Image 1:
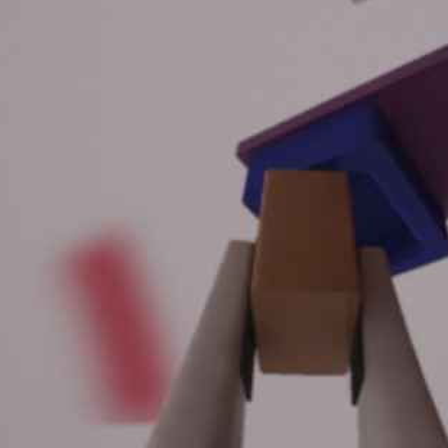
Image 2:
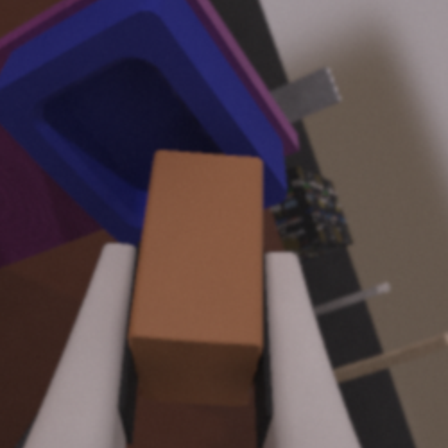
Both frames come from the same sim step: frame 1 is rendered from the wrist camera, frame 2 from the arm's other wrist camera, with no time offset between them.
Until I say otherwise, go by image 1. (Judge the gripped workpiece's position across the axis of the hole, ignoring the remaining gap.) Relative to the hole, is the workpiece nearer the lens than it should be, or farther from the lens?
Nearer
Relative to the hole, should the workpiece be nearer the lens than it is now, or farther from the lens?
Farther
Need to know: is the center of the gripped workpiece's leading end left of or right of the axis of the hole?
left
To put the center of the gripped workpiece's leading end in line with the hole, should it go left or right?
right
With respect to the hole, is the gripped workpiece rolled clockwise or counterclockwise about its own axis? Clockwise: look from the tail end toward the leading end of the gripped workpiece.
clockwise
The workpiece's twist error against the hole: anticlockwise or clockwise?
The twist error is clockwise.
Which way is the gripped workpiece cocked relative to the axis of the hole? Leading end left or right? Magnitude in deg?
2° left
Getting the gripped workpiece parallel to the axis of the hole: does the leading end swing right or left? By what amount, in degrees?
2° right
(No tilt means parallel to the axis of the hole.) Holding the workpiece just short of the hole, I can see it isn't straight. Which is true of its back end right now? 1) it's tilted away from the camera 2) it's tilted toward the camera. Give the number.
2
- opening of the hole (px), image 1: x=354, y=230
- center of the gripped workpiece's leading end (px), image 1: x=305, y=219
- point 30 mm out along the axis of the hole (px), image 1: x=358, y=313
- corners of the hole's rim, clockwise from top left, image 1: x=277, y=206, x=365, y=170, x=423, y=250, x=346, y=277
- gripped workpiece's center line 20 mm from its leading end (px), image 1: x=304, y=270
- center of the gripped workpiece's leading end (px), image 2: x=206, y=204
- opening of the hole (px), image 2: x=139, y=153
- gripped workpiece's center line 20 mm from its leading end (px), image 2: x=200, y=280
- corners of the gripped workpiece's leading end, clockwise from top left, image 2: x=154, y=148, x=263, y=157, x=248, y=248, x=159, y=241
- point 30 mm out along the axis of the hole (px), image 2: x=121, y=261
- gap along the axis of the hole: 4.8 mm
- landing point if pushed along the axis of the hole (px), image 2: x=206, y=188
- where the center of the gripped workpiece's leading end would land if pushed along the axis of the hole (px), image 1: x=305, y=206
